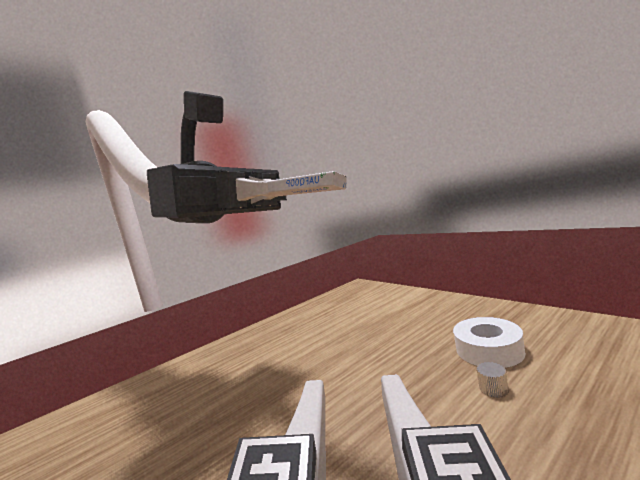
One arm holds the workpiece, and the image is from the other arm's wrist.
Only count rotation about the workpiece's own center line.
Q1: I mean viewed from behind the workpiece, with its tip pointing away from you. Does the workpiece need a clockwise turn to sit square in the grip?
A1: yes
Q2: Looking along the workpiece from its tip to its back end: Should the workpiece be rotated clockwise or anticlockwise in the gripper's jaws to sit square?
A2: anticlockwise
